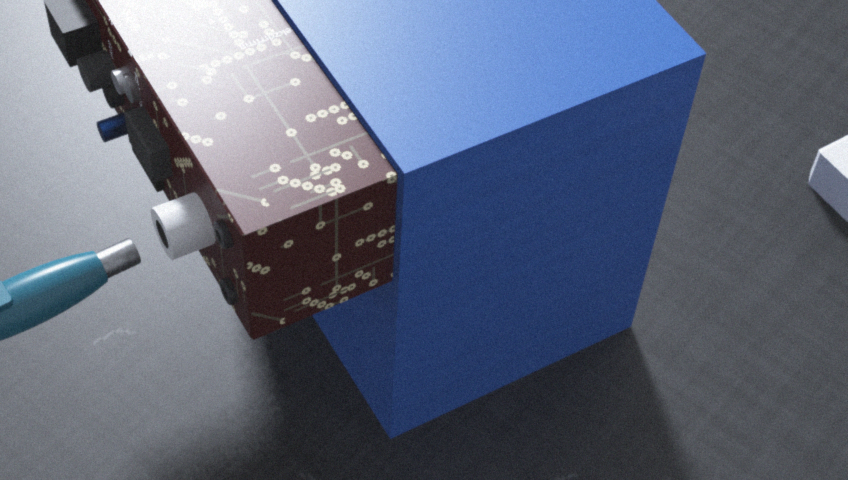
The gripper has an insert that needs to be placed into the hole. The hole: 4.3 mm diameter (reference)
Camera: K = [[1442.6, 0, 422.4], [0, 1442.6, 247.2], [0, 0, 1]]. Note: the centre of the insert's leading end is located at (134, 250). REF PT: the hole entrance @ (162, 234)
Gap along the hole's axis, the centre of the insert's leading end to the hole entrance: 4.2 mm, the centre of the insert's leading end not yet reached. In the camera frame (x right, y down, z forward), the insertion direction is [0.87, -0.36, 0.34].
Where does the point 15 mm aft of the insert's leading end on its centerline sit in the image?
(33, 297)

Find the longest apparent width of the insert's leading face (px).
29 px

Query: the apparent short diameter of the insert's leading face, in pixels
6 px

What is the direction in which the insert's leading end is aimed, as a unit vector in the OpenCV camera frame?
[0.83, -0.42, 0.38]

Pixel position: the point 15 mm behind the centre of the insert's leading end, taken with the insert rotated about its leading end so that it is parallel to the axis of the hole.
(29, 291)

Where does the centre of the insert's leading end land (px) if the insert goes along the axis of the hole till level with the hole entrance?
(162, 239)

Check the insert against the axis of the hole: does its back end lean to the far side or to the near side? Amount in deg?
near side, 3°

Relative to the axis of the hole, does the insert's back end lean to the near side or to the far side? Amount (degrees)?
near side, 3°

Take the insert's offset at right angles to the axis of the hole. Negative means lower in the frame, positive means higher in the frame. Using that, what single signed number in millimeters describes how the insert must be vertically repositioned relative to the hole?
+0.7 mm

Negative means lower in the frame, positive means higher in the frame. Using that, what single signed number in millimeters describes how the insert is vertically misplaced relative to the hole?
-0.7 mm

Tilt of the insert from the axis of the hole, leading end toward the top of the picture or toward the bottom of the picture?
up

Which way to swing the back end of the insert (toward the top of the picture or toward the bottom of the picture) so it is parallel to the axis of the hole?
up
